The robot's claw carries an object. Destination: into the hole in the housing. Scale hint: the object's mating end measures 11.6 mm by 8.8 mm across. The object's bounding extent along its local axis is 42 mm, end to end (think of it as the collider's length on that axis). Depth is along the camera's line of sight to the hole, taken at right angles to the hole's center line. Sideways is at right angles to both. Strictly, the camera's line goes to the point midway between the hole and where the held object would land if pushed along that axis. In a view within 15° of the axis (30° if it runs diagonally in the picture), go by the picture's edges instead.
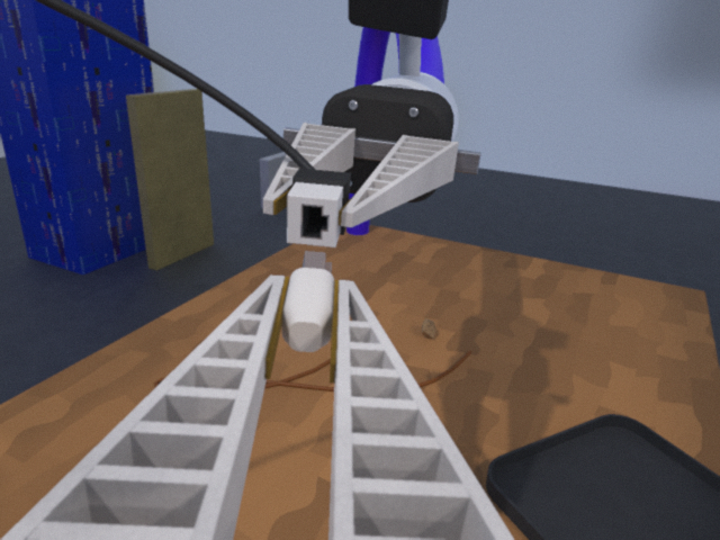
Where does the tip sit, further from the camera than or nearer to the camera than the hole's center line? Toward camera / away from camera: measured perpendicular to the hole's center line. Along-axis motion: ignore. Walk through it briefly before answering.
Tip at [314, 267], hole at [311, 221]
Gap along the axis ≈ 25.7 mm
Pushed straight in, it lands at [325, 238]
Its miss has a component of 10.3 px further from the camera
Scale that way ≈ 2.55 px/mm
Offset = 10.3 / 2.55 = 4.0 mm
Final answer: Further
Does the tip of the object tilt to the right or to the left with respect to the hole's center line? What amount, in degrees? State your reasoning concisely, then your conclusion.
Tip at [314, 267]
30 mm back along its center line: [308, 313]
If it were straight, that would be at [297, 313]
The difference has a component of 10.0 px to the right
At about 3.68 px/mm, that's 10.0 / 3.68 = 2.7 mm
Its back end leans asin(2.7 / 30) = 5° that way, so its tip points to the left
Final answer: 5° left
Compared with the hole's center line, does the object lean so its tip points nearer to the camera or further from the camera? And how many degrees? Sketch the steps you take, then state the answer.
Tip at [314, 267]
30 mm back along its center line: [308, 313]
If it were straight, that would be at [297, 313]
The difference has a component of 3.8 px nearer to the camera
At about 3.17 px/mm, that's 3.8 / 3.17 = 1.2 mm
Its back end leans asin(1.2 / 30) = 2° that way, so its tip points further from the camera
Final answer: 2° further
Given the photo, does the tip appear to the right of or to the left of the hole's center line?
Right
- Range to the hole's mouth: 19.7 cm
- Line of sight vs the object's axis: 25°
